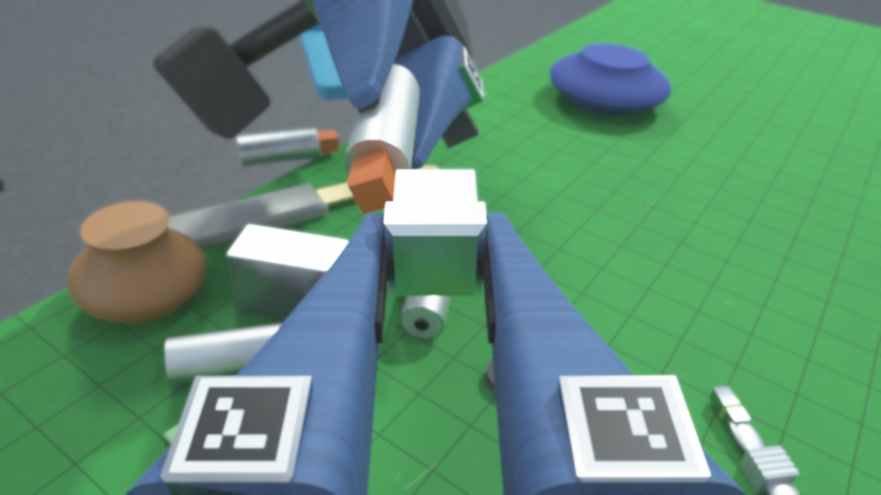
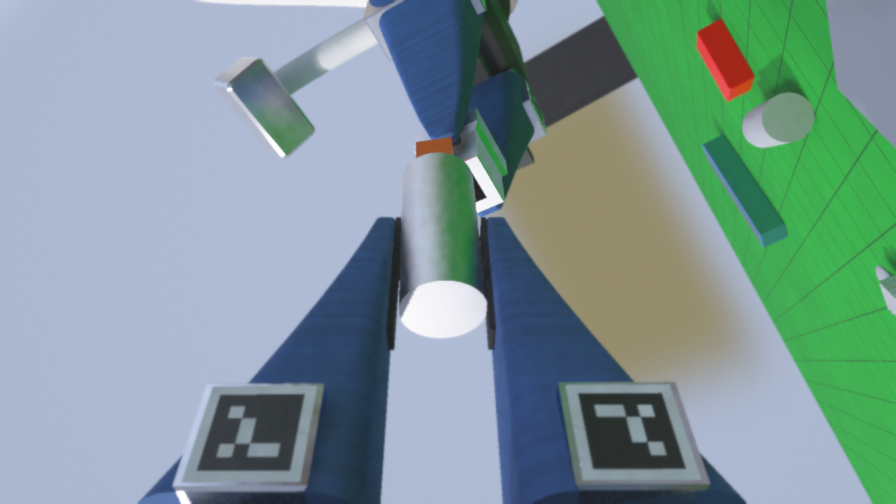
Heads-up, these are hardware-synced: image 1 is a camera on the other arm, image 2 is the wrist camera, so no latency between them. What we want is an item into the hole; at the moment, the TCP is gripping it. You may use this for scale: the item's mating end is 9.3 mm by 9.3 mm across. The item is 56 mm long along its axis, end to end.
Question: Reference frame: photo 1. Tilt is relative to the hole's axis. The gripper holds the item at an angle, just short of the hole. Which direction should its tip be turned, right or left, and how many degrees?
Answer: Right, 2.0 degrees
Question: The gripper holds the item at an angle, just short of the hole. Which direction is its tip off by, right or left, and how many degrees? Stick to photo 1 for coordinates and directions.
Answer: Left, 2.0 degrees
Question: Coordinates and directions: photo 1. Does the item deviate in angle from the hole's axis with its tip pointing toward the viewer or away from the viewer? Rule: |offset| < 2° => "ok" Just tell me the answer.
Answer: ok
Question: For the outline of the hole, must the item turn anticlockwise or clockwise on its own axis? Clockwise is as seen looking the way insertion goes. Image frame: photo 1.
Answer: anticlockwise
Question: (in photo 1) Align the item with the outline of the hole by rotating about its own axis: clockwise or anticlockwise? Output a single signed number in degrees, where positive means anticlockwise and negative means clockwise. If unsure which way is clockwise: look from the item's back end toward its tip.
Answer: +20.3
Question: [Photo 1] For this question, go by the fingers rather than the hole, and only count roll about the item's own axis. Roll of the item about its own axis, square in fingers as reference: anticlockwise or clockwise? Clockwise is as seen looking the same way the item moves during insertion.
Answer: anticlockwise
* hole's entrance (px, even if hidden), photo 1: (435, 200)
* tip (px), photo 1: (372, 196)
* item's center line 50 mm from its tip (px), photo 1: (390, 100)
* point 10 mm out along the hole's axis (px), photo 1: (435, 177)
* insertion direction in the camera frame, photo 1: [0.00, 0.65, -0.76]
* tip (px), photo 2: (436, 153)
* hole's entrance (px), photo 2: (462, 191)
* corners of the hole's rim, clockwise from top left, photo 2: (438, 185), (470, 171), (486, 197), (455, 210)
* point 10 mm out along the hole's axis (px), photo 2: (463, 213)
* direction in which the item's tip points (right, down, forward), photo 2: [-0.03, -0.67, 0.74]
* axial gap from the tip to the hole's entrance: 1.6 mm
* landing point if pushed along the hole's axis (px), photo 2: (436, 150)
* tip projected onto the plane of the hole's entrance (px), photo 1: (371, 200)
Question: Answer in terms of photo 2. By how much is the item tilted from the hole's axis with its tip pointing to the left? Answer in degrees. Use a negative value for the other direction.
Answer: +1.3
